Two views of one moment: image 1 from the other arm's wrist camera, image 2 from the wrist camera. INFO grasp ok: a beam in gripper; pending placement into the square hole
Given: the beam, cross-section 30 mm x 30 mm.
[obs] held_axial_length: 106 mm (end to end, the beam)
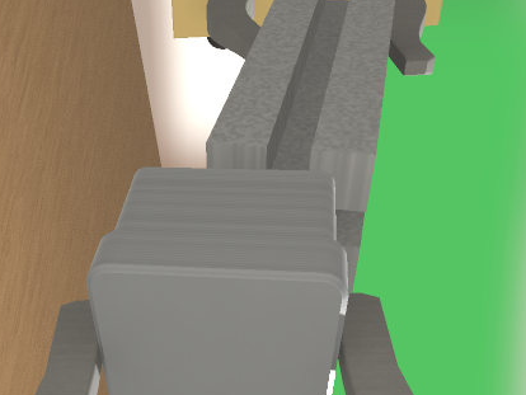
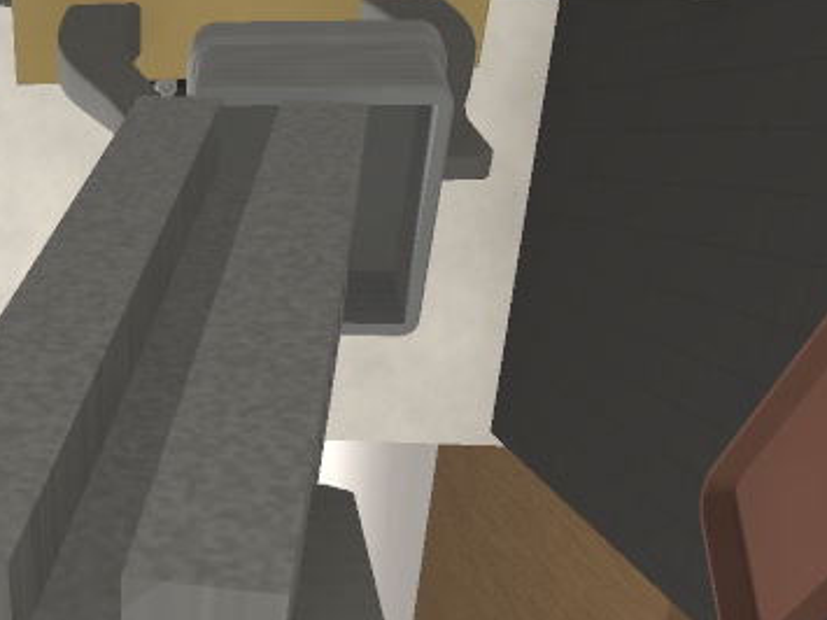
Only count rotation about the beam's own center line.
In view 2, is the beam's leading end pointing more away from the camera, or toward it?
Away
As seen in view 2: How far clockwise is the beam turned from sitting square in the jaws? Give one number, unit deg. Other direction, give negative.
0
